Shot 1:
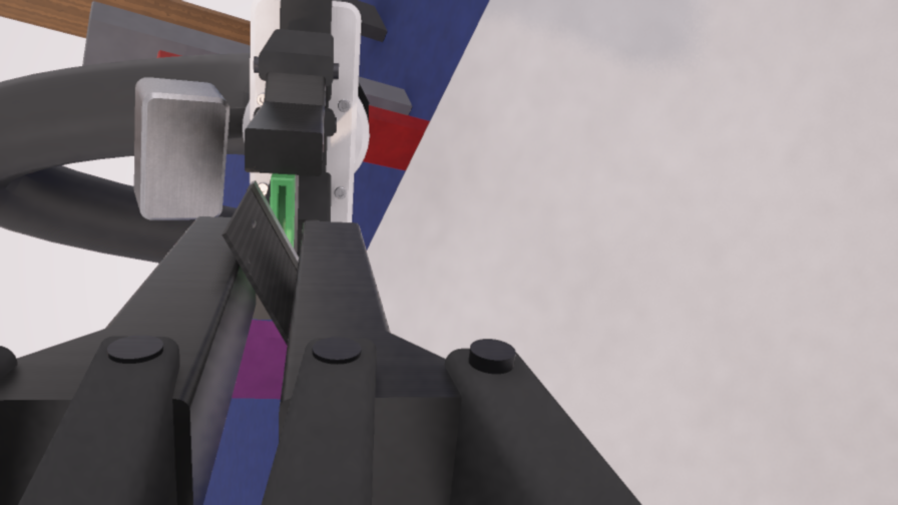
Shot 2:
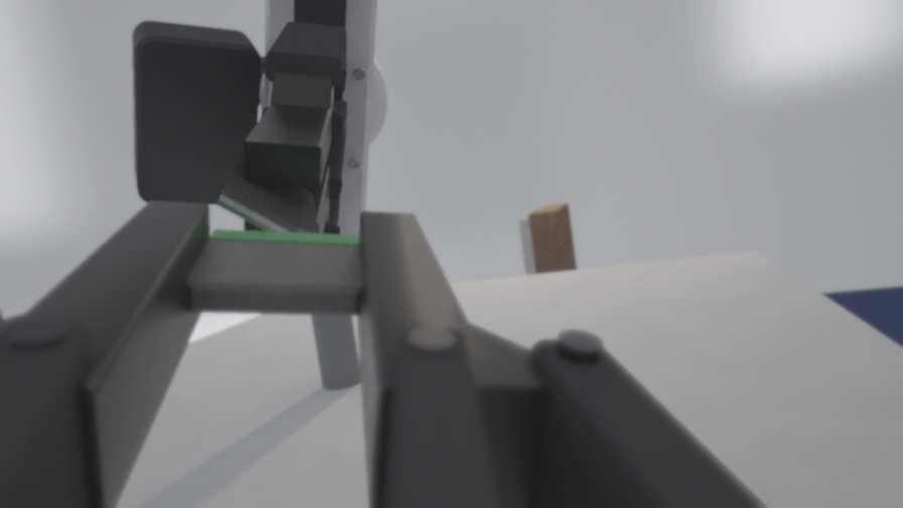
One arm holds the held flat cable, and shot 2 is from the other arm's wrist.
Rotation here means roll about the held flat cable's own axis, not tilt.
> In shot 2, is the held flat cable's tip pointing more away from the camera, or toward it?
toward
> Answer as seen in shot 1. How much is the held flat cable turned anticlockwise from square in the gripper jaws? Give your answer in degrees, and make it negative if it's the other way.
29.0
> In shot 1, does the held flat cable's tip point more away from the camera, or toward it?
away
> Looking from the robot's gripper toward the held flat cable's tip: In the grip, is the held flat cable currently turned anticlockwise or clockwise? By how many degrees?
29.0° anticlockwise
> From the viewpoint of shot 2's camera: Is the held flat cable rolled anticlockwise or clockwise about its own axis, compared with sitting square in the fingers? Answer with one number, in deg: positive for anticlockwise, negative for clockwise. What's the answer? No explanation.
-29.0
